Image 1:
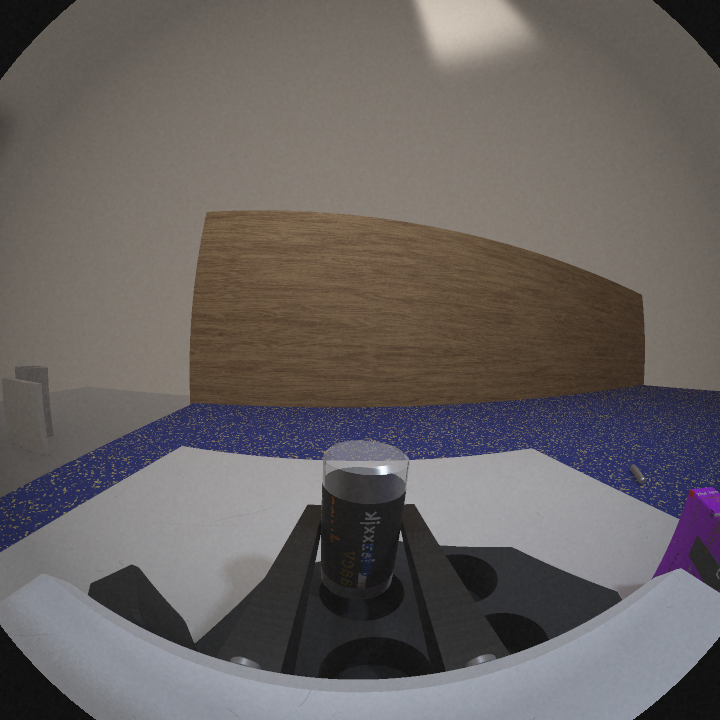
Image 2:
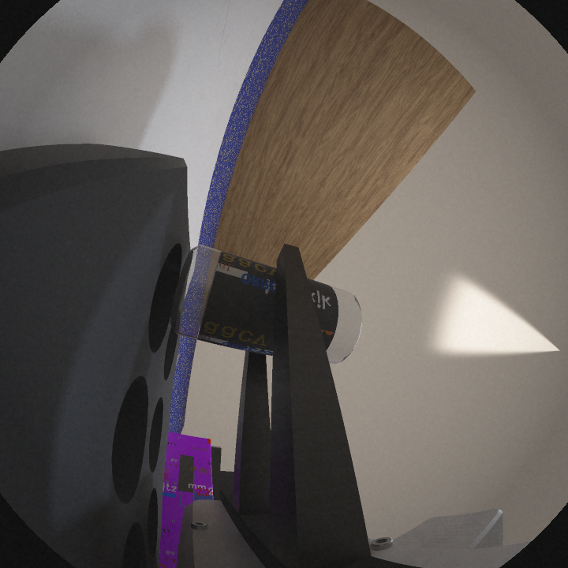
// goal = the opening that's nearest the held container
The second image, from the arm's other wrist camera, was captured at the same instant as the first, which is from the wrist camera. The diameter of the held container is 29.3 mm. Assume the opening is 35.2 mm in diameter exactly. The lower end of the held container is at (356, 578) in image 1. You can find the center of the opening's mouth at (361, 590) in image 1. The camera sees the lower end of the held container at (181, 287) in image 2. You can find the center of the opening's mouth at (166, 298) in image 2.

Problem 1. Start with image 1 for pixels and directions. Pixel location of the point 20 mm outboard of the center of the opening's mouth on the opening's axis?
(362, 557)

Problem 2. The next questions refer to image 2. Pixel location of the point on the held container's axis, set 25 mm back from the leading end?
(254, 307)

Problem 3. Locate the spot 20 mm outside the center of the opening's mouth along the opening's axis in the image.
(226, 313)

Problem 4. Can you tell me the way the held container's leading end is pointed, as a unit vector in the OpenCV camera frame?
[-0.90, -0.28, -0.33]

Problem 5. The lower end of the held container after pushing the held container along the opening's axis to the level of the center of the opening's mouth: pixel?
(170, 284)

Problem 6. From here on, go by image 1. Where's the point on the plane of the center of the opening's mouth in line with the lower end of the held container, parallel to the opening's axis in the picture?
(356, 584)

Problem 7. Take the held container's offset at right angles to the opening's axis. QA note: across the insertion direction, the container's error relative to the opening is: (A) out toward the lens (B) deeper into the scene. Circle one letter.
B

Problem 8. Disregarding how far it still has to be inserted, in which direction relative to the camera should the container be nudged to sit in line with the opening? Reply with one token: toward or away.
toward

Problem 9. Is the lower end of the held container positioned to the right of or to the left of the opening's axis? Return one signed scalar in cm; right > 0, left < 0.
-0.24

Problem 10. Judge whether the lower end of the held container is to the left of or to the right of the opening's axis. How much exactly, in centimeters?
Left, 0.24 cm

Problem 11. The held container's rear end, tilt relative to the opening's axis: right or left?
Right
